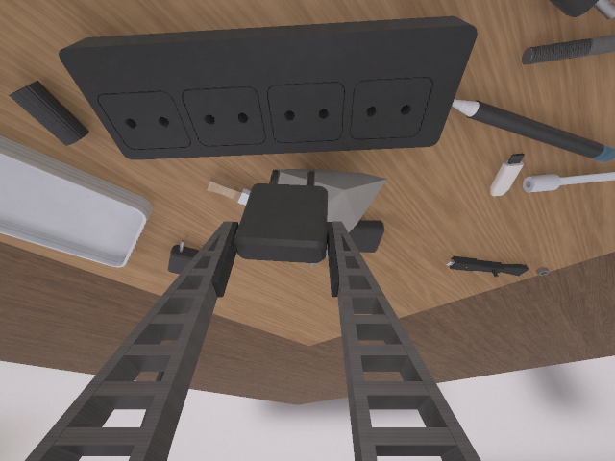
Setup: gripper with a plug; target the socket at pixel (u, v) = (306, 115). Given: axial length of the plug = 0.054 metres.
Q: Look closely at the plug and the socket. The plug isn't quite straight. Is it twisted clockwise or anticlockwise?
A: clockwise
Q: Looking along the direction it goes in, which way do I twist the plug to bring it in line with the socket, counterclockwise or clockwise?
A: Twist it 3° counterclockwise.
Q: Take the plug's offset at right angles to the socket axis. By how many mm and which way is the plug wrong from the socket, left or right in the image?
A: 6.4 mm left
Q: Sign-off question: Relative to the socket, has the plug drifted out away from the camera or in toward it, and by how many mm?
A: Out away from the camera, 17.8 mm
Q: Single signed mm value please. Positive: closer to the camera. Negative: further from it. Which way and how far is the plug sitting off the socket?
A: -17.8
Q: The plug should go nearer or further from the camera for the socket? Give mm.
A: Nearer, 17.8 mm.
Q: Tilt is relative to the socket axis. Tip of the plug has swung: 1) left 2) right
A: 2
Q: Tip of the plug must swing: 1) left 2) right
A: 1
